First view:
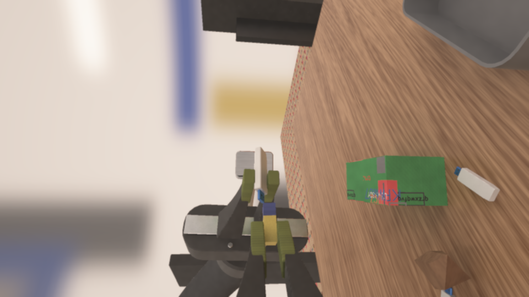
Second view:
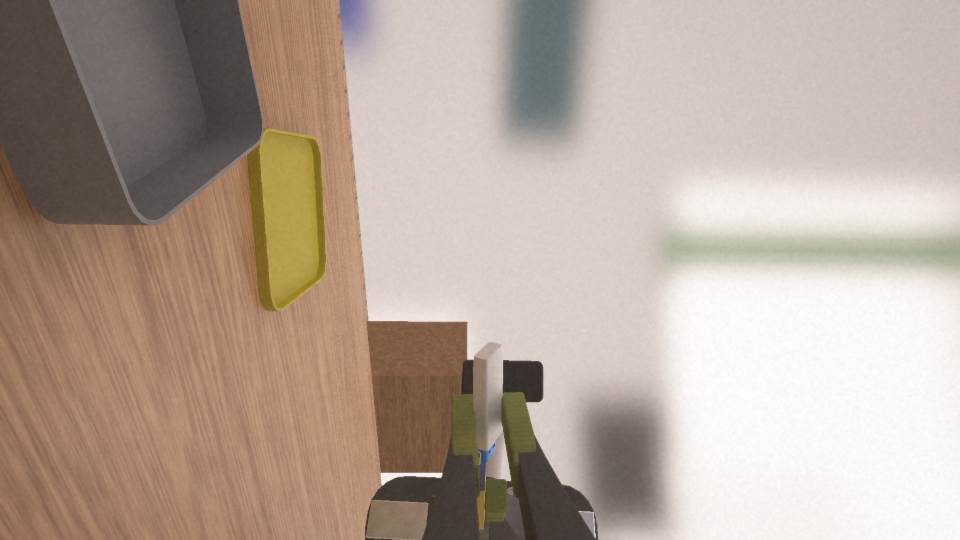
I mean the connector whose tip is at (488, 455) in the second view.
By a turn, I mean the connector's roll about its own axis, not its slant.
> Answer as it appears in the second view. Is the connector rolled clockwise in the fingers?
yes

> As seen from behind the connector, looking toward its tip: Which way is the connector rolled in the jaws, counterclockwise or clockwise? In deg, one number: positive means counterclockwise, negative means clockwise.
-30

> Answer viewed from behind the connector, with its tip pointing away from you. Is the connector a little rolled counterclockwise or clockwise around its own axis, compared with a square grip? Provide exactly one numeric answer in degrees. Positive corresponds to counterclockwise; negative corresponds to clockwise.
-30

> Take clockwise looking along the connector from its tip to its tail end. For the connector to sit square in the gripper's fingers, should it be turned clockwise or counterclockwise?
clockwise
